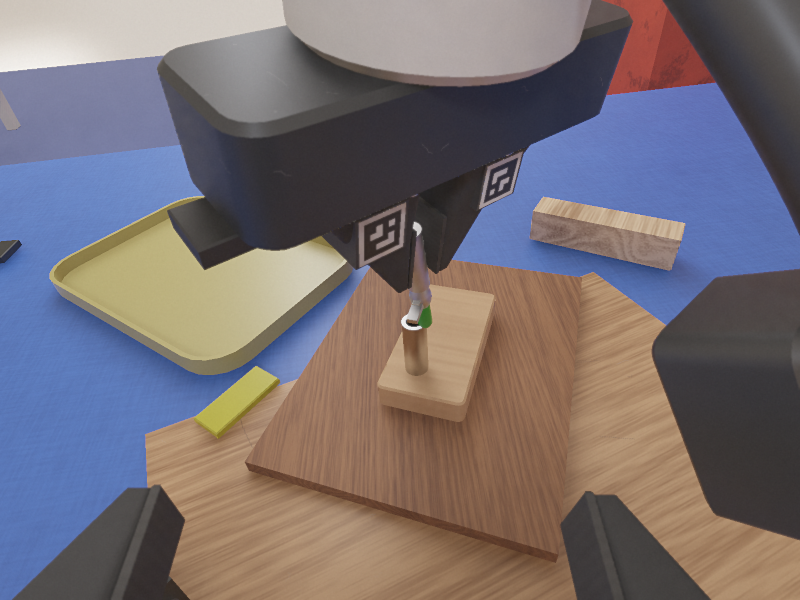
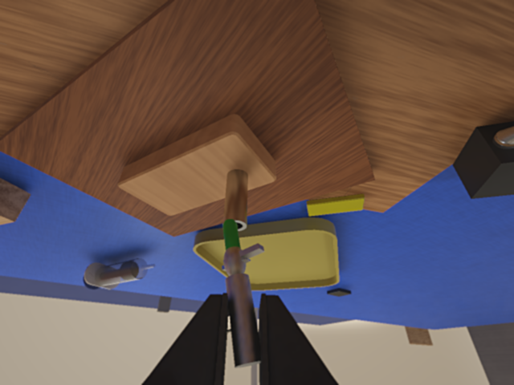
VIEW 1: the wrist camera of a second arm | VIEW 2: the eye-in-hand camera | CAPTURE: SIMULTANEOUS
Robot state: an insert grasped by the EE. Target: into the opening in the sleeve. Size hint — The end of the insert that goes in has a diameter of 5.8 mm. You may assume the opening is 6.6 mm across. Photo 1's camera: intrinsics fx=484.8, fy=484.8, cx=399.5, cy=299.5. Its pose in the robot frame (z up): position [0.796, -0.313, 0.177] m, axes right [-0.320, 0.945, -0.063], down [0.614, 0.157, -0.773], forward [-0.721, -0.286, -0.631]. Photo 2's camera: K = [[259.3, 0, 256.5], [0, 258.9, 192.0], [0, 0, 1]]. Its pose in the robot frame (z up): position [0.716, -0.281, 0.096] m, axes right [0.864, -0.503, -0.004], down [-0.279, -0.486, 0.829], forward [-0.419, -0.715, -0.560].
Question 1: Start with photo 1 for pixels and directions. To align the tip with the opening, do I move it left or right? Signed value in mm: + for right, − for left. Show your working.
Tip at (425, 323), opening at (414, 321)
Gap along the axis ≈ 0.6 mm
Pushed straight in, it lands at (425, 325)
Its miss has a component of 11.5 px right
Scale that way ≈ 2.49 px/mm
Offset = 11.5 / 2.49 = 4.6 mm
=> -4.6
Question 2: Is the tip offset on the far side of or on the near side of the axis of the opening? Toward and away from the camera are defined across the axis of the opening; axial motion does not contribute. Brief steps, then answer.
Photo 1: tip at (425, 323), opening at (414, 321)
Photo 2: tip at (229, 221), opening at (234, 225)
Let g be the gap along the axis, d the offset away from photo 1's camera, and s the offset to the right in photo 1
s ≈ 4.6 mm
In photo 1 it looks -1.3 mm out along the axis: 0.75 g + 0.67 d - 0.01 s = -1.3
In photo 2 it looks -2.3 mm across the axis (right is positive): -0.58 d - 0.81 s = -2.3
Solving: g = 0.5 mm, d = -2.5 mm
=> near side
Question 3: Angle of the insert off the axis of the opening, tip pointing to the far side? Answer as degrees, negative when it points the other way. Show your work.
If it were straight, the insert would be seen about 48° from end-on
It's seen about 38° from end-on
Its back end leans 48 - 38 = 10° to the near side, so its tip points to the far side
=> +10
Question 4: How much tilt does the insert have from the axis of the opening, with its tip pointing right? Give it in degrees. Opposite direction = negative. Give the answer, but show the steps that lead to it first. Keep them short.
Tip at (425, 323)
30 mm back along its center line: (416, 272)
If it were straight, that would be at (423, 262)
The difference has a component of 7.7 px left
At about 2.81 px/mm, that's 7.7 / 2.81 = 2.7 mm
Its back end leans asin(2.7 / 30) = 5° that way, so its tip points right
=> +5
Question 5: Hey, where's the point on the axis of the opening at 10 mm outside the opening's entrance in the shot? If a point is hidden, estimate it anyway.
(412, 302)
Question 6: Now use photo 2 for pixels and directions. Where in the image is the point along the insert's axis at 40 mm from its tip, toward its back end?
(244, 328)
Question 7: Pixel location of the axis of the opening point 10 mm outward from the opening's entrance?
(233, 248)
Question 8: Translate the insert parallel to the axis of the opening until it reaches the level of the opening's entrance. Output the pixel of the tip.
(229, 220)
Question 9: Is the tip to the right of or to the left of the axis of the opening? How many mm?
left, 2.3 mm
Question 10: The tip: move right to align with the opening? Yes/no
yes
